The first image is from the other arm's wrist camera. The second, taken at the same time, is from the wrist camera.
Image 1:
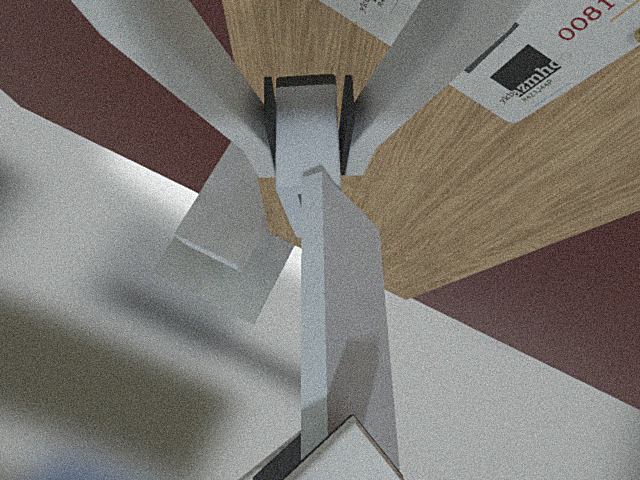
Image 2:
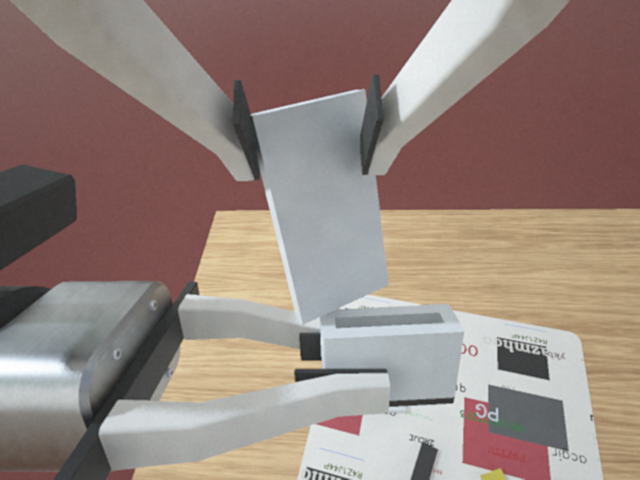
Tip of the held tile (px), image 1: [345, 206]
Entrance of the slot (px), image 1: [314, 216]
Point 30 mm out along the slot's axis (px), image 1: [316, 296]
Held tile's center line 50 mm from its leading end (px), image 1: [353, 368]
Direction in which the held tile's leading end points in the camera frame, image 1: [-0.02, -0.92, 0.39]
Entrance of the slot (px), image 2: [388, 320]
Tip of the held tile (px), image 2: [344, 301]
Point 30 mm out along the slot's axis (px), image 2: [391, 256]
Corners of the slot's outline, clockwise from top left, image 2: [334, 317], [439, 312], [445, 323], [335, 328]
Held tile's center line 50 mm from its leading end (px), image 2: [324, 194]
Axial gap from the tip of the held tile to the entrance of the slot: 3.1 mm
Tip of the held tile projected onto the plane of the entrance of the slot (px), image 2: [344, 307]
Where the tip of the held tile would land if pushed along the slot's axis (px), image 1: [344, 197]
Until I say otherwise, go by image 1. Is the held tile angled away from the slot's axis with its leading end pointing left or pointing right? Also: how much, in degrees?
0°
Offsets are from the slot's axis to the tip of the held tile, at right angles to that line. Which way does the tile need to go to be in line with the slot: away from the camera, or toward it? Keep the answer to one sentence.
It needs to go away from the camera.
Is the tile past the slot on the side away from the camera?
No
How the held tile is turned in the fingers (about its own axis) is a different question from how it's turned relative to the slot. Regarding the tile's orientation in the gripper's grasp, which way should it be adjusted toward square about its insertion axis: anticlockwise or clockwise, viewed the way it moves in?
Clockwise
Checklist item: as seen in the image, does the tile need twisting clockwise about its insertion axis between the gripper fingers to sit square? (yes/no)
Yes
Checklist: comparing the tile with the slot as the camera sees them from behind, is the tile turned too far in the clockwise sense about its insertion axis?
No
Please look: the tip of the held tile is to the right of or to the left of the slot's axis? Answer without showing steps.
Right
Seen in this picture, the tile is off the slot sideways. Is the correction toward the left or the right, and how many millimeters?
Toward the left, 11.0 mm
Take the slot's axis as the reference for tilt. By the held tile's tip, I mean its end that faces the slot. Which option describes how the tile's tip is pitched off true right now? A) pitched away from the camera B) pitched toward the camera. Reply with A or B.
A
